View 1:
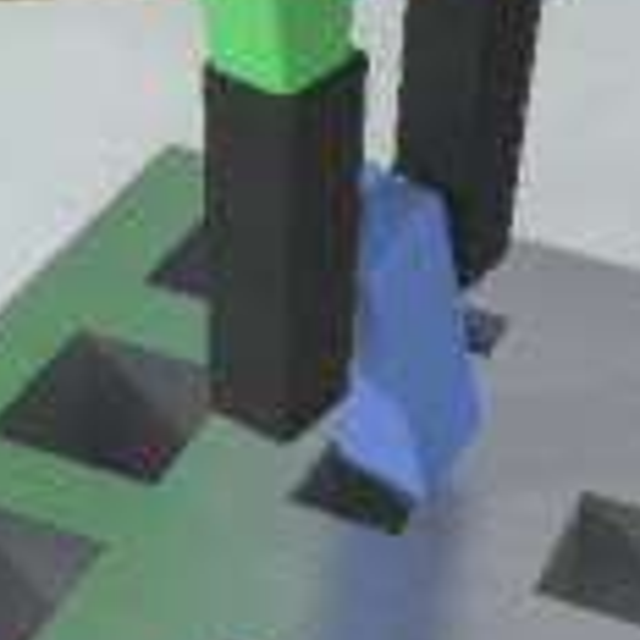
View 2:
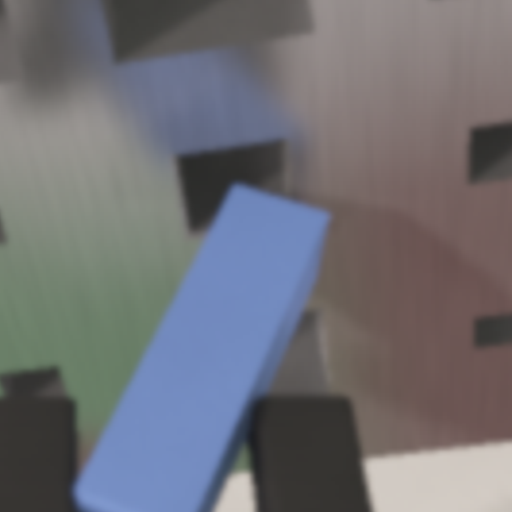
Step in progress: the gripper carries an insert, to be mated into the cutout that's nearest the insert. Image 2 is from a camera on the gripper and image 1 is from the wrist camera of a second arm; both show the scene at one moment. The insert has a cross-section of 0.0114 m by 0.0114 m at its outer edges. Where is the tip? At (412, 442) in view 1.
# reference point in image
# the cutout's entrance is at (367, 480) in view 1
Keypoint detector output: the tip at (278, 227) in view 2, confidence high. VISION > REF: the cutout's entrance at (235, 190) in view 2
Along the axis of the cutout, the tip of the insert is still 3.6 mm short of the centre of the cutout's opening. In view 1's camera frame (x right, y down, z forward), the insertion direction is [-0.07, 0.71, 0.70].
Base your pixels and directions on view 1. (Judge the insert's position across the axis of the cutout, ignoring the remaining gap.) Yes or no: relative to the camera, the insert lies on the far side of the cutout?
Yes
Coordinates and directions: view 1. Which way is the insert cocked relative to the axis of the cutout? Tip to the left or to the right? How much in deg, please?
right, 8.9 deg
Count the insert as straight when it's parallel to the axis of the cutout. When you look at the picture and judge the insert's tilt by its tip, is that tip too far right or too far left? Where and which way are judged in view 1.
The tip is too far right.
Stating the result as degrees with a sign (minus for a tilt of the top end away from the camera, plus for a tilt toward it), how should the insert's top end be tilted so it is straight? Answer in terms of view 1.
-24.0°
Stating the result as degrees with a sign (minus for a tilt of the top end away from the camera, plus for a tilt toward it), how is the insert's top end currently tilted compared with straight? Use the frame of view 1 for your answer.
+24.0°
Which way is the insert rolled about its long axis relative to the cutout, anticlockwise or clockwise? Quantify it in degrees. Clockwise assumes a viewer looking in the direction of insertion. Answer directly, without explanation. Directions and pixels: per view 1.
clockwise, 11.1 deg
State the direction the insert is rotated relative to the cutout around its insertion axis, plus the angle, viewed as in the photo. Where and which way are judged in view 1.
clockwise, 11.1°
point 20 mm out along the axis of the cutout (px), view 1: (372, 336)
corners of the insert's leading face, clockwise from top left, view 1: (399, 388), (473, 426), (426, 496), (352, 457)
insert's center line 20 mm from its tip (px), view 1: (388, 355)
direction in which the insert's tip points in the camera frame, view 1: [0.09, 0.36, 0.93]
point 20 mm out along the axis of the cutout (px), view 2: (253, 314)
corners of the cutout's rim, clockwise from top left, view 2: (174, 158), (285, 141), (293, 221), (189, 236)
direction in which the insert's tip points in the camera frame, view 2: [0.42, -0.67, 0.61]
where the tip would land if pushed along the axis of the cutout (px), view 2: (274, 207)
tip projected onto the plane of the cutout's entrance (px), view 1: (411, 466)
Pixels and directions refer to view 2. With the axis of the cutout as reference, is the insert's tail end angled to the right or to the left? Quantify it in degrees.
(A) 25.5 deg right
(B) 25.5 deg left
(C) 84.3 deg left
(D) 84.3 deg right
B
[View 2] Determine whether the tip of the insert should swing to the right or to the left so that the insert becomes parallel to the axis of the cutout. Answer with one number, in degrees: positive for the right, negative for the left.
-25.5
